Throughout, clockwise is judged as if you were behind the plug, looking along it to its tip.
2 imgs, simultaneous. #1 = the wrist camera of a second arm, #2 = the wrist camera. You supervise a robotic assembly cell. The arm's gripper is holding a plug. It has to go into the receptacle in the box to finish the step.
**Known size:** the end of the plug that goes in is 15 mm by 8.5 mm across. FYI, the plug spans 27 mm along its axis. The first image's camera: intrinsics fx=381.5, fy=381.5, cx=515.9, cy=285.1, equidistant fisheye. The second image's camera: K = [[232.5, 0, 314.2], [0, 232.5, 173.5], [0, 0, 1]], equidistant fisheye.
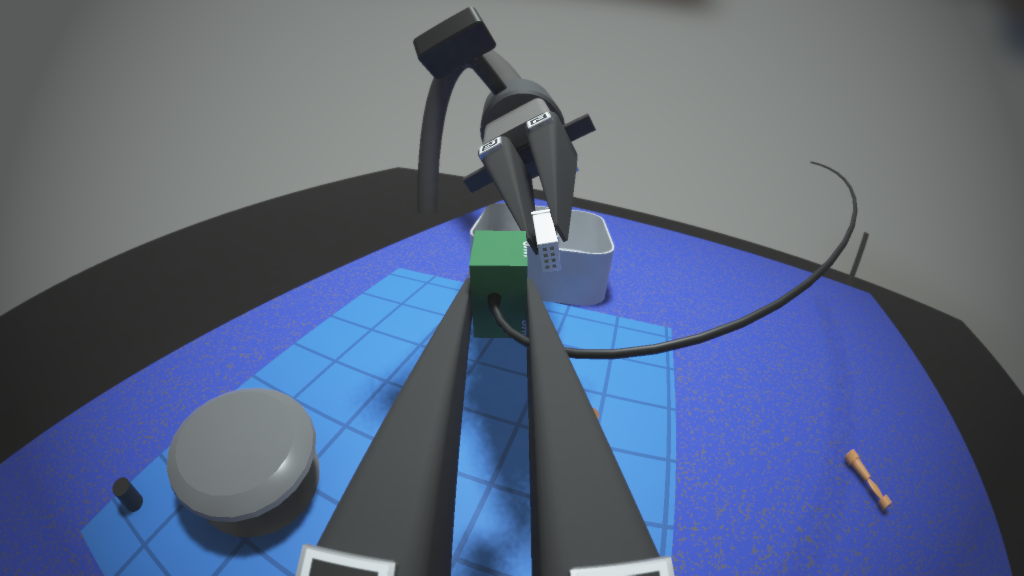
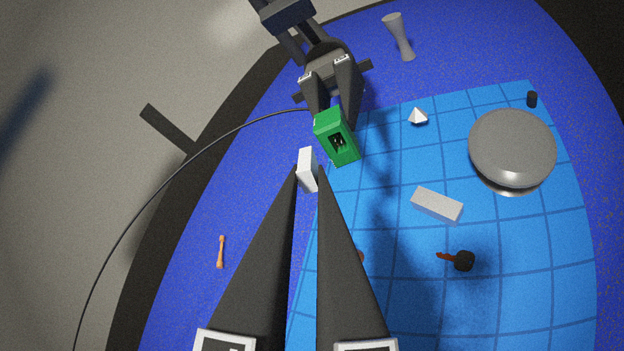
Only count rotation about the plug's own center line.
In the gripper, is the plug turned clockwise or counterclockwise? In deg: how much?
19 deg counterclockwise
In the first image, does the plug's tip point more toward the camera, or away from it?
toward
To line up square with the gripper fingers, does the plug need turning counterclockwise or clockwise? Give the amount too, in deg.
19 deg clockwise
